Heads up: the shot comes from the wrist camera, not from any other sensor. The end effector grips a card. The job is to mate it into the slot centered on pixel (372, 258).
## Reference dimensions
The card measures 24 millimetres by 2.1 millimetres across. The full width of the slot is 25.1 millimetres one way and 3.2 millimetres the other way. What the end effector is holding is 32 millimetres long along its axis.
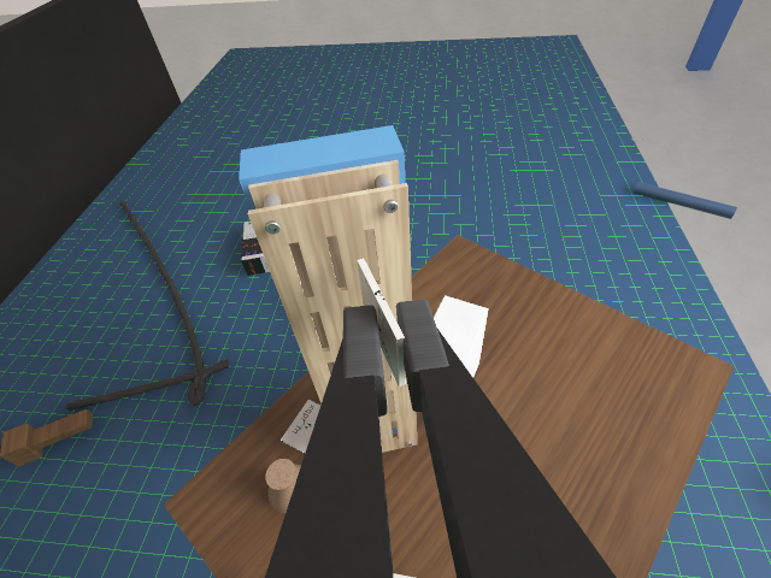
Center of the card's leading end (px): x=363, y=285
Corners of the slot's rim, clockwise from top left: x=363, y=230, x=374, y=228, x=380, y=283, x=371, y=285
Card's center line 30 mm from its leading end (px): x=398, y=358
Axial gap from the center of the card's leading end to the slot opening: 7.2 mm
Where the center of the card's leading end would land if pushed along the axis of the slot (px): x=360, y=270
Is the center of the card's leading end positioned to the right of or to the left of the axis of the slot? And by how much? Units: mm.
Left, 4.9 mm
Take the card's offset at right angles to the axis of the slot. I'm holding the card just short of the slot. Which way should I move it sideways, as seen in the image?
Right.
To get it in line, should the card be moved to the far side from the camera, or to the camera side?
To the camera side, 3.8 mm.
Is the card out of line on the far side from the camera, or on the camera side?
On the far side from the camera, 3.8 mm.
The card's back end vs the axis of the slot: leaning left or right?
Right
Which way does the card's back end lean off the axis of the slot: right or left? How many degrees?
Right, 10 degrees
